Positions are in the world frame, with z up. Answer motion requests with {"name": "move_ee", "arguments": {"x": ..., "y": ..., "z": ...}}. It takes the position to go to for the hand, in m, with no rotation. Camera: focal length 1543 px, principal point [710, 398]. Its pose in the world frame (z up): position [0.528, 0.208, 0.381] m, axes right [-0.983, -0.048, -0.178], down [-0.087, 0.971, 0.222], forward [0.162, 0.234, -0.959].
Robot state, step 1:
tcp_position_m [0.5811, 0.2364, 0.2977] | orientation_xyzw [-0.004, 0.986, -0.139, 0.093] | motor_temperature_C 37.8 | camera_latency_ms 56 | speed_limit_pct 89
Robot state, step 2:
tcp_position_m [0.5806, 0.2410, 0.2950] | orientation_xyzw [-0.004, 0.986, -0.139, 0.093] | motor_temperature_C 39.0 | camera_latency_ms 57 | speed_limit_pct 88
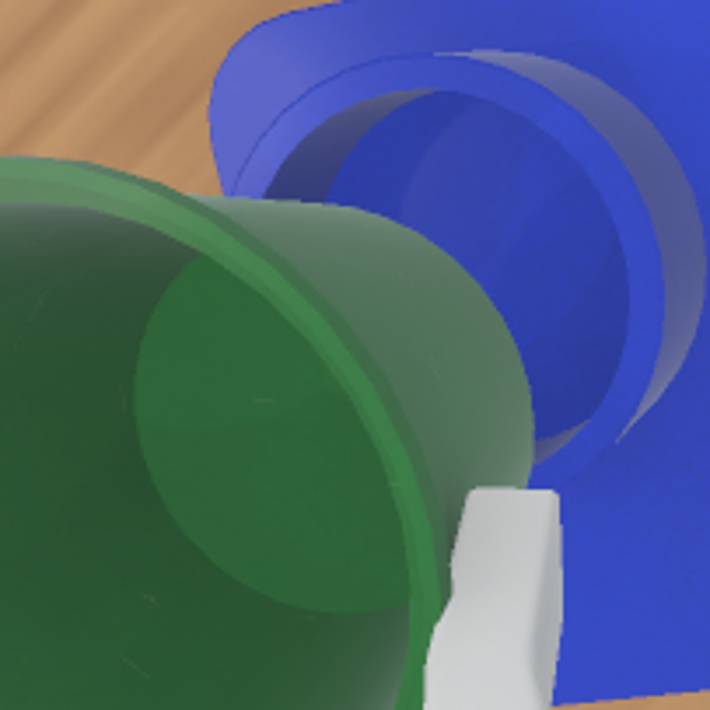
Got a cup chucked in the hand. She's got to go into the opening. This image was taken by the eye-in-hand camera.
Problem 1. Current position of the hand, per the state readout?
[0.5806, 0.2410, 0.2950]
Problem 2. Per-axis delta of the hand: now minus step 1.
[-0.0005, 0.0046, -0.0027]
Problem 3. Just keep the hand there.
{"name": "move_ee", "arguments": {"x": 0.5806, "y": 0.2410, "z": 0.2950}}
